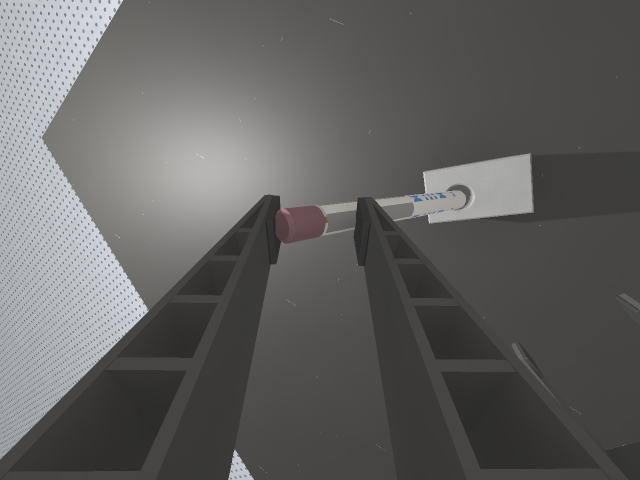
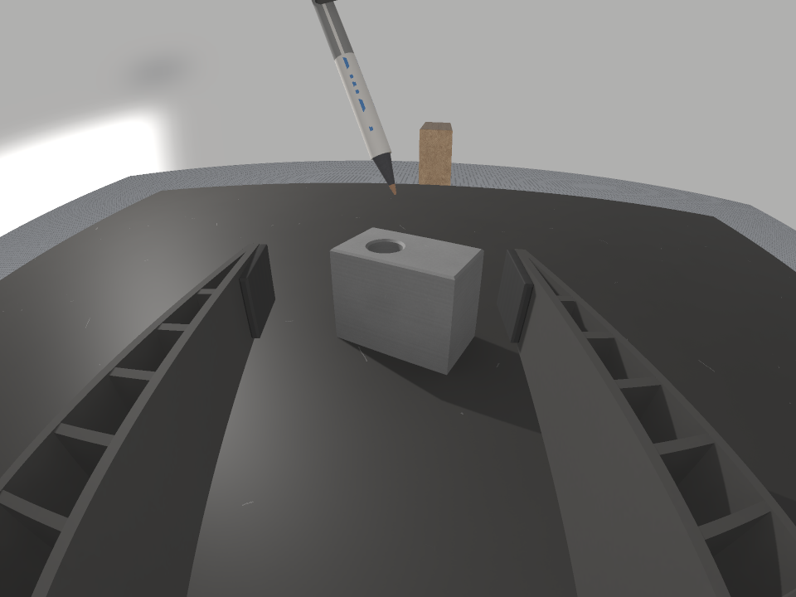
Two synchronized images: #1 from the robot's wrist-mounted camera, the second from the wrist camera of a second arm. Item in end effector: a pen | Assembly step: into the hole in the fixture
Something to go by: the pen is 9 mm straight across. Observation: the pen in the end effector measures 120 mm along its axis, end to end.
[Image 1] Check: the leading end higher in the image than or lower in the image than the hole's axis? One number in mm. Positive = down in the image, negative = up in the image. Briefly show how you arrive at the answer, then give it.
Leading end at [470, 197], hole at [459, 197]
Gap along the axis ≈ 22.6 mm
Pushed straight in, it lands at [465, 193]
Its miss has a component of 4.0 px up in the image
Scale that way ≈ 1.66 px/mm
Offset = 4.0 / 1.66 = 2.4 mm
Final answer: -2.4
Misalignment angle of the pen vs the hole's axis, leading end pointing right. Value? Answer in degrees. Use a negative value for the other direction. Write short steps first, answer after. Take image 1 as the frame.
Leading end at [470, 197]
50 mm back along its center line: [422, 204]
If it were straight, that would be at [486, 211]
The difference has a component of 62.8 px left
At about 2.78 px/mm, that's 62.8 / 2.78 = 22.6 mm
Its back end leans asin(22.6 / 50) = 27° that way, so its leading end points right
Final answer: +27
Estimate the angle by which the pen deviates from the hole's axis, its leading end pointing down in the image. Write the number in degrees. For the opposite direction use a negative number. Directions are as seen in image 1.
+1
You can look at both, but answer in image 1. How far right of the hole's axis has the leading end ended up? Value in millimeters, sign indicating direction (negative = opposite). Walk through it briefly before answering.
Leading end at [470, 197], hole at [459, 197]
Gap along the axis ≈ 22.6 mm
Pushed straight in, it lands at [465, 193]
Its miss has a component of 6.4 px right
Scale that way ≈ 1.81 px/mm
Offset = 6.4 / 1.81 = 3.5 mm
Final answer: +3.5
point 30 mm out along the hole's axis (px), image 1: [463, 203]
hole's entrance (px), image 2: [385, 245]
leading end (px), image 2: [395, 194]
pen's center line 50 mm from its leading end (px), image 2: [355, 85]
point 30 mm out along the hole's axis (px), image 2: [384, 176]
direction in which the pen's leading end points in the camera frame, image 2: [0.33, 0.93, 0.17]
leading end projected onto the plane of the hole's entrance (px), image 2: [395, 246]
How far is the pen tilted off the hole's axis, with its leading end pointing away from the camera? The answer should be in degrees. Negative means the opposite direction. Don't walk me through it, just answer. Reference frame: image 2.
-19
